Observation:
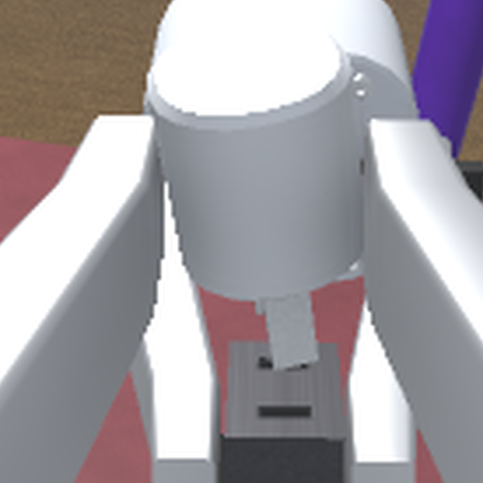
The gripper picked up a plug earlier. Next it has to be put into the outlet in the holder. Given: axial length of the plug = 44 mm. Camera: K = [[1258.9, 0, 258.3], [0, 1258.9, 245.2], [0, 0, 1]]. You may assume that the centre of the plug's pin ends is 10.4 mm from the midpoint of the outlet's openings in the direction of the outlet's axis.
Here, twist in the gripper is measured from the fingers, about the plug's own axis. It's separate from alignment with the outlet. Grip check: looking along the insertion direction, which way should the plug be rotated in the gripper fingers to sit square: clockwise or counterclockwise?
Clockwise
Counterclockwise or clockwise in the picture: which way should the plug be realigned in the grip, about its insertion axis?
clockwise
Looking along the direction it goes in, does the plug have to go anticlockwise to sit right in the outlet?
No
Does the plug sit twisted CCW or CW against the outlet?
It sits twisted 11° CCW.
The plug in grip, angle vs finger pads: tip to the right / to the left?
Right
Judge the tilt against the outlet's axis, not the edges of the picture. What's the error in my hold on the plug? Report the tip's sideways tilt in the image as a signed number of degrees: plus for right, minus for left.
7°
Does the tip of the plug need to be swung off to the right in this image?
No.
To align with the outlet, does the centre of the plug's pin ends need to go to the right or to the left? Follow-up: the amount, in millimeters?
0.1 mm left
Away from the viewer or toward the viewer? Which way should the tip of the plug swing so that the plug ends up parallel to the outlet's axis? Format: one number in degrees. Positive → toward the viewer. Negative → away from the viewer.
9
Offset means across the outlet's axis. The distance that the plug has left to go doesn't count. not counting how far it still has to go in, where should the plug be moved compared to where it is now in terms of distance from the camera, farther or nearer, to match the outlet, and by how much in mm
farther, 2.2 mm
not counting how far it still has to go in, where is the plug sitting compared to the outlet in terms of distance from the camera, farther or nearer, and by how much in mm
nearer, 2.2 mm
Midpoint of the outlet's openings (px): (284, 387)
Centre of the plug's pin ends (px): (286, 336)
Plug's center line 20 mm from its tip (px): (269, 223)
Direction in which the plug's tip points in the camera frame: [0.12, 0.80, 0.59]
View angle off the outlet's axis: 55 degrees
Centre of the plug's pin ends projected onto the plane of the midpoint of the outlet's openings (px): (284, 395)
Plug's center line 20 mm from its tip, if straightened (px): (288, 211)
